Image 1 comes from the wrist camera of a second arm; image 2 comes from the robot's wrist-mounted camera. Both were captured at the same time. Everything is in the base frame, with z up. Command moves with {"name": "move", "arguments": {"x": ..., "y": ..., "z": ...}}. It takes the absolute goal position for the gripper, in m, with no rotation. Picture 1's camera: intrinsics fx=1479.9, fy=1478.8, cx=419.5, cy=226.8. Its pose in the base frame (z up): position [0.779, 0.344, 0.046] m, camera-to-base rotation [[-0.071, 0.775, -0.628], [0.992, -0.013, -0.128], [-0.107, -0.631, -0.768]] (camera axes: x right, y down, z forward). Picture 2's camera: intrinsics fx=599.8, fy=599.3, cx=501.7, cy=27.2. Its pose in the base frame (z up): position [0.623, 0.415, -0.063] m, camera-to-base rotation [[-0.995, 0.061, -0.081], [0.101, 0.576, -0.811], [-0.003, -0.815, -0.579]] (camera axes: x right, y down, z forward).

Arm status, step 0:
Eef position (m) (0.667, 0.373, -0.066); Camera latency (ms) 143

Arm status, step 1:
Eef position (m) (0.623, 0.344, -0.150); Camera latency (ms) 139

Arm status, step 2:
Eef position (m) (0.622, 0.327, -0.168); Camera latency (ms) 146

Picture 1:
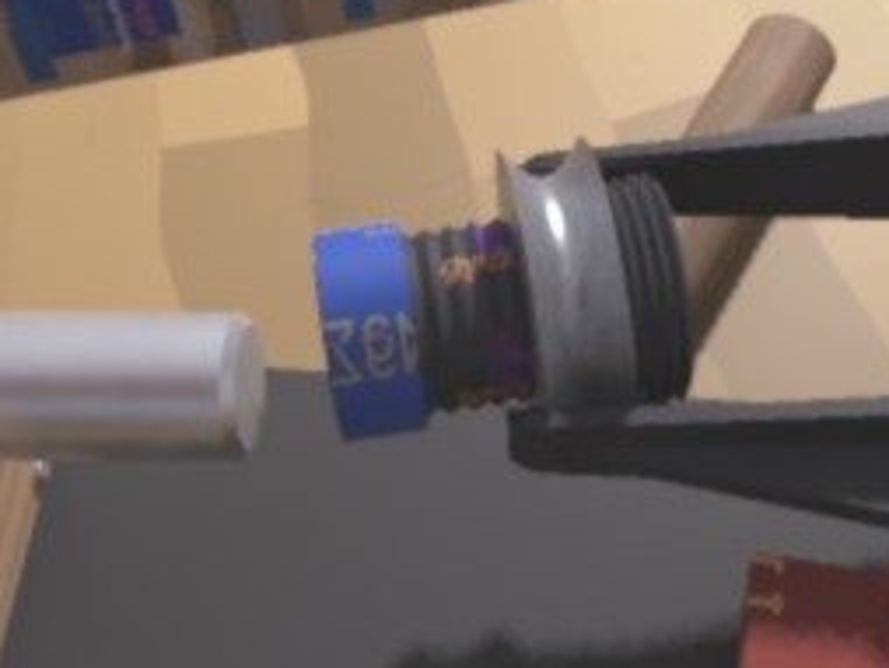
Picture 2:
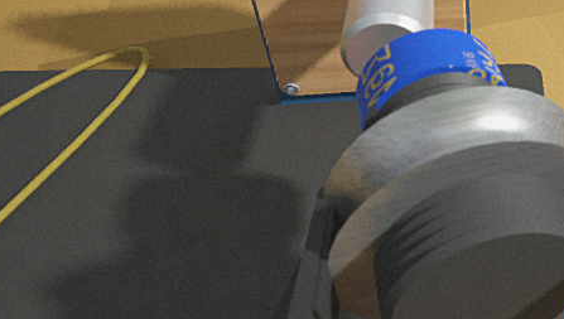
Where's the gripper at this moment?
(0.622, 0.327, -0.168)
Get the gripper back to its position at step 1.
{"name": "move", "arguments": {"x": 0.623, "y": 0.344, "z": -0.150}}
